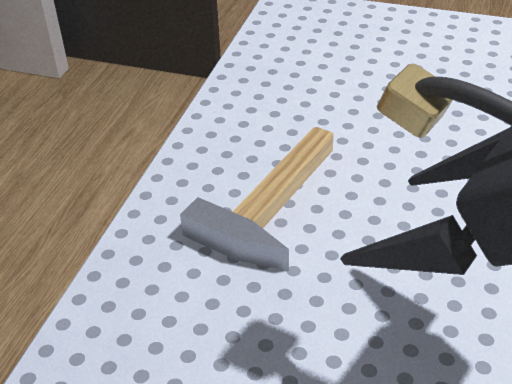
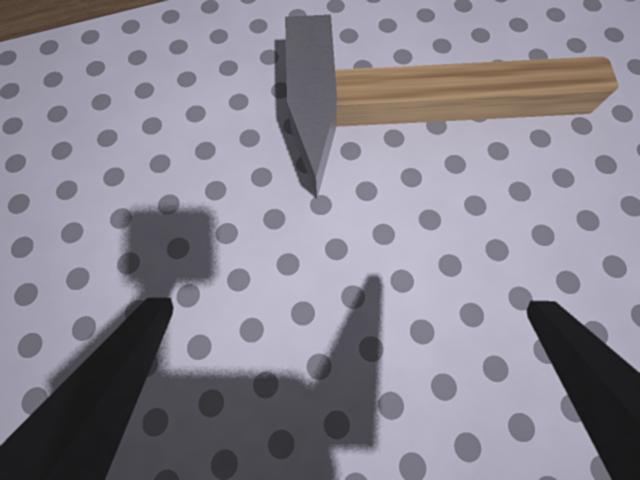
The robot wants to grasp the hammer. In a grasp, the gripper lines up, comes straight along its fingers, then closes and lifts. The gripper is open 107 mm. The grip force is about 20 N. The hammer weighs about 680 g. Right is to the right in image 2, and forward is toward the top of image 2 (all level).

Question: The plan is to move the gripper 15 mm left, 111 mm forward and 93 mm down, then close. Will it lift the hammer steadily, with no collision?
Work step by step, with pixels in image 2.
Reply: Open fingertips: (228, 147) and (398, 147)
Their height above the table: 8 mm
Way in: clear.
The fingers overlap it by 34 mm from their tips.
Width at the pads: 19 mm
Once gripped, the pads press on it about 15° from head-on.
Weight: about 680 g
Center of mass: (326, 91)
That's more twist than the pads can resist.
Answer: No.

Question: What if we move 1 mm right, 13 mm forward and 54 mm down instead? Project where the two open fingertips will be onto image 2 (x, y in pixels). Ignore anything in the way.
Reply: (223, 291) and (462, 293)

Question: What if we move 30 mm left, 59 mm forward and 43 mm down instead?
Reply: (158, 187) and (390, 188)
